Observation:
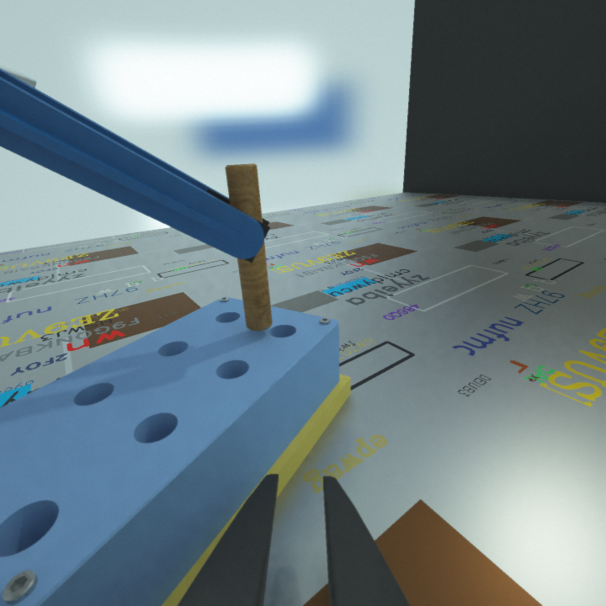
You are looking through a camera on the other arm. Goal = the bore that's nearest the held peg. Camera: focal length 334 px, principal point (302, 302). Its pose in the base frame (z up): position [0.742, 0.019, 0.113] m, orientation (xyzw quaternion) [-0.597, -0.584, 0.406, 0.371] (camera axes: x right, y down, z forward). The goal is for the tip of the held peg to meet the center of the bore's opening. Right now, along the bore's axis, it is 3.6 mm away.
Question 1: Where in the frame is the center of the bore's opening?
(282, 330)
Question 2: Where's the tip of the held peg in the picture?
(259, 325)
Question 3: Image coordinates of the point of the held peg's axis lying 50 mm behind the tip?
(245, 208)
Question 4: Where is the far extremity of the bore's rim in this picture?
(281, 324)
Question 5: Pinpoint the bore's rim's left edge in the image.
(269, 332)
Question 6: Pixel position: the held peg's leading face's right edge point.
(270, 324)
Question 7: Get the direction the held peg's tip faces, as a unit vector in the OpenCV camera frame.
[0.05, 0.92, 0.39]
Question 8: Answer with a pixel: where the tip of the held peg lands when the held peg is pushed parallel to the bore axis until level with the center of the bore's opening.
(260, 332)
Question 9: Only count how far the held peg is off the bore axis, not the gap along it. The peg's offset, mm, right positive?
-10.0 mm
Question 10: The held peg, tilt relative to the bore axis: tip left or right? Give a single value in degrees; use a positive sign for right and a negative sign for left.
0
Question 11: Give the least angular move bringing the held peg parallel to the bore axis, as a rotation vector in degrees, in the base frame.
[0, 0, 0]
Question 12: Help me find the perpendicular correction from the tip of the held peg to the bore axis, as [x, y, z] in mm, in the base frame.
[-1.0, 10.0, 0.0]
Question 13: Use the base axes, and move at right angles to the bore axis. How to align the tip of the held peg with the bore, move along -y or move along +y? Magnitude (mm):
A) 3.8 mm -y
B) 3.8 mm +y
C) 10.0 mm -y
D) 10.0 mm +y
D
